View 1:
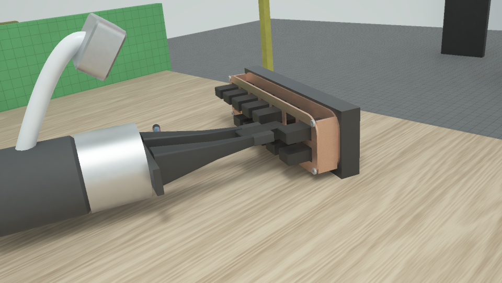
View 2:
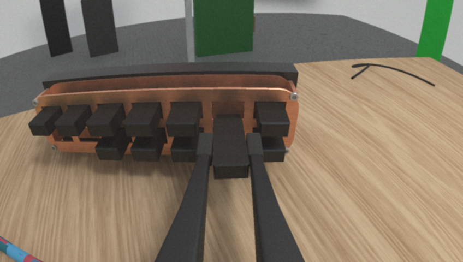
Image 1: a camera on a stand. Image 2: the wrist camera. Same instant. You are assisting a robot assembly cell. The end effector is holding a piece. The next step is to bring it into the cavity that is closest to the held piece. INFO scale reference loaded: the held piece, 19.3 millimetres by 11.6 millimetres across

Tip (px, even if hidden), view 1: [282, 128]
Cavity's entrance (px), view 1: [290, 121]
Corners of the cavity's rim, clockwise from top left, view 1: [284, 111], [295, 117], [296, 132], [285, 125]
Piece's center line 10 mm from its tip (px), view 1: [273, 130]
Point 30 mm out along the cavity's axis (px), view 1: [263, 127]
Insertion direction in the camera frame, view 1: [0.91, -0.22, 0.36]
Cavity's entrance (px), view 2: [228, 110]
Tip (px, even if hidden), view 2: [227, 124]
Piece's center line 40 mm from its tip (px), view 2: [230, 163]
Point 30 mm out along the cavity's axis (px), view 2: [227, 135]
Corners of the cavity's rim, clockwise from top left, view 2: [211, 101], [244, 101], [244, 119], [212, 119]
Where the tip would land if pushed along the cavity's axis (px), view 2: [227, 117]
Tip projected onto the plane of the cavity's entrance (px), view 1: [290, 126]
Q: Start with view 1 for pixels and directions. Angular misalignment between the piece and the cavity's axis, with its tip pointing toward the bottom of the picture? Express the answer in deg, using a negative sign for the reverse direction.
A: -1
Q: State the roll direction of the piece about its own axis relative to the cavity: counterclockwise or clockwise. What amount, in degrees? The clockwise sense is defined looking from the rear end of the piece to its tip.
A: 0°
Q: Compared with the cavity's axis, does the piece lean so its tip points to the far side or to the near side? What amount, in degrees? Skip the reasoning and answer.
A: Far side, 3°
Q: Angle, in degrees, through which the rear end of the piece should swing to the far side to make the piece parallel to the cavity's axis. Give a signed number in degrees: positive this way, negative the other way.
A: +3
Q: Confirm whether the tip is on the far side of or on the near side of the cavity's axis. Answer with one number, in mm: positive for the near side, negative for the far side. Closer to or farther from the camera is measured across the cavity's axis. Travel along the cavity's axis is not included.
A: -2.3
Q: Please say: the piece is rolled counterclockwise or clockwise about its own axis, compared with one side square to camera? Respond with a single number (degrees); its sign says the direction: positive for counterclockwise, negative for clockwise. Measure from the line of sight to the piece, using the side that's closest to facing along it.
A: -23
